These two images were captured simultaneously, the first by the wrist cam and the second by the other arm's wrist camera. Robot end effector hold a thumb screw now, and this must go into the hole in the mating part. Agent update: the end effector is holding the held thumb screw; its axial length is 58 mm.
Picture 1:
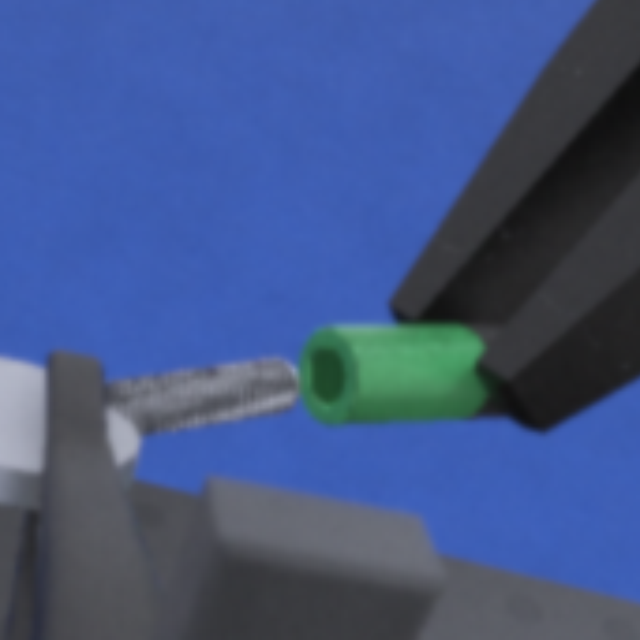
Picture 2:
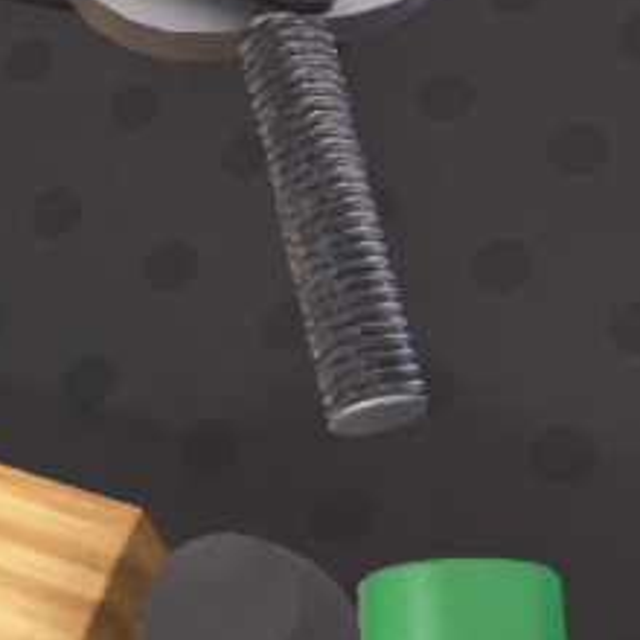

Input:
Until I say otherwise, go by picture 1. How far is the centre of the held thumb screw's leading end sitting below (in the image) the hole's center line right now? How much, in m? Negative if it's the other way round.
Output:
0.001
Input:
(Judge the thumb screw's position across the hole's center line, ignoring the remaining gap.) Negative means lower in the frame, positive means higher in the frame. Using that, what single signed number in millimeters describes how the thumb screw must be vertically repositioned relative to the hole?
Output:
+1 mm
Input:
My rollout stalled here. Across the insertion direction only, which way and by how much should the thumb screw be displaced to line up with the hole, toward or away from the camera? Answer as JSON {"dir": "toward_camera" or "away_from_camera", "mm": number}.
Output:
{"dir": "away_from_camera", "mm": 6}
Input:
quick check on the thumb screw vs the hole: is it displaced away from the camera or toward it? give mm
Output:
toward the camera, 6 mm
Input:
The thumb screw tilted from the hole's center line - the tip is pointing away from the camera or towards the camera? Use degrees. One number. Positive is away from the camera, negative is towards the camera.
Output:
10
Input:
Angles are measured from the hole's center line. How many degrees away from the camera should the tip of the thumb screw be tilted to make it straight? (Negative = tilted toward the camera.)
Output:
-10°
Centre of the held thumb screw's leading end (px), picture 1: (280, 385)
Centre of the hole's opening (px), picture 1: (325, 376)
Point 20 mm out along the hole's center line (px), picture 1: (210, 378)
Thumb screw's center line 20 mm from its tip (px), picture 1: (172, 401)
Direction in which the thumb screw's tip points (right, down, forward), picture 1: [0.82, -0.11, 0.57]
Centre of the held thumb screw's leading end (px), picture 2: (379, 418)
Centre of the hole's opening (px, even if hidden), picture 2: (458, 579)
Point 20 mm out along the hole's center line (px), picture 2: (443, 328)
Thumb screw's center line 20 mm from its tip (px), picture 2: (320, 184)
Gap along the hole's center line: 0.012 m
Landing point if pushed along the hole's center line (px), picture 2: (386, 575)
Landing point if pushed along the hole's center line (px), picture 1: (350, 383)
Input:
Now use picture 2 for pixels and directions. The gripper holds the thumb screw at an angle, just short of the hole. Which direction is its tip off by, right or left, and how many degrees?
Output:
Right, 11 degrees
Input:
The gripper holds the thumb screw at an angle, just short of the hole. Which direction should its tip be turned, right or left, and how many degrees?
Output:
Left, 11 degrees
